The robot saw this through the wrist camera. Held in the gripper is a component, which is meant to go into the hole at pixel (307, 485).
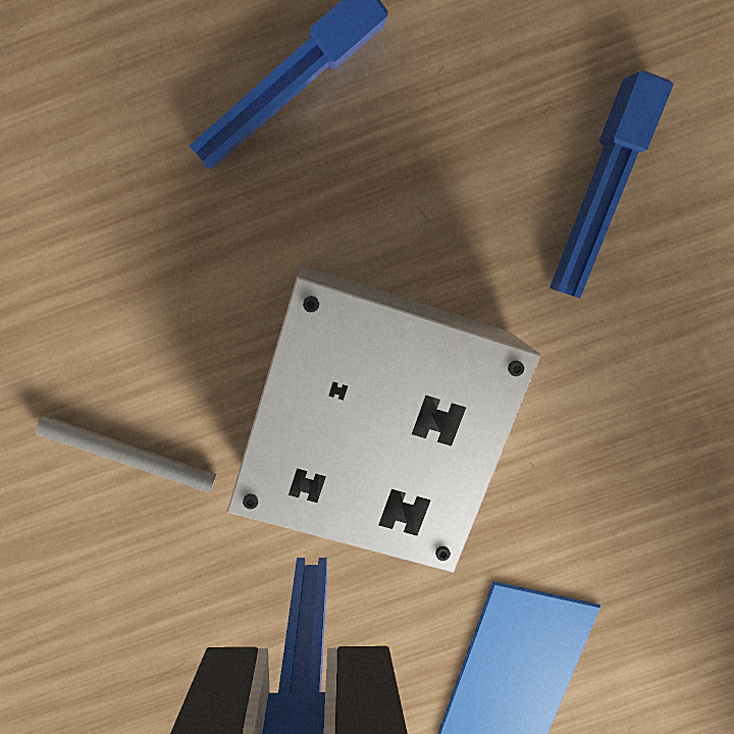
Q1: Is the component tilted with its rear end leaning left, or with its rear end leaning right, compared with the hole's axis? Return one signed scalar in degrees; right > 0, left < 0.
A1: -1
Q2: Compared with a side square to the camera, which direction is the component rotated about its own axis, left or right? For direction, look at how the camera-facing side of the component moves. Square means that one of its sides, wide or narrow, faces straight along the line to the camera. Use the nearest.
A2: Left
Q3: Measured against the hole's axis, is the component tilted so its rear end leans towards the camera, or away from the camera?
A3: Away
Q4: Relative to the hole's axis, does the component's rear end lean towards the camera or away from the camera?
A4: Away
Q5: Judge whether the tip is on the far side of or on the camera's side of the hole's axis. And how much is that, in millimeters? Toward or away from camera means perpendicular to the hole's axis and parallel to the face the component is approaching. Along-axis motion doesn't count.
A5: 12 mm to the far side
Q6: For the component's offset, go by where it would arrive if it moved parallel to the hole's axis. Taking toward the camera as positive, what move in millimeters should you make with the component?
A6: 12 mm
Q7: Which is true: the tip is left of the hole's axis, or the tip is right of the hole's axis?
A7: Right
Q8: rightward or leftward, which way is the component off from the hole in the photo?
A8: rightward
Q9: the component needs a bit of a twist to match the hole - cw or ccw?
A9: cw
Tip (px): [312, 570]
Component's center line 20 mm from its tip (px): [306, 624]
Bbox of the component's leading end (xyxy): [296, 557, 327, 583]
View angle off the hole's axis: 25 degrees
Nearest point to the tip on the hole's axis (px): [303, 527]
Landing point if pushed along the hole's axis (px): [314, 524]
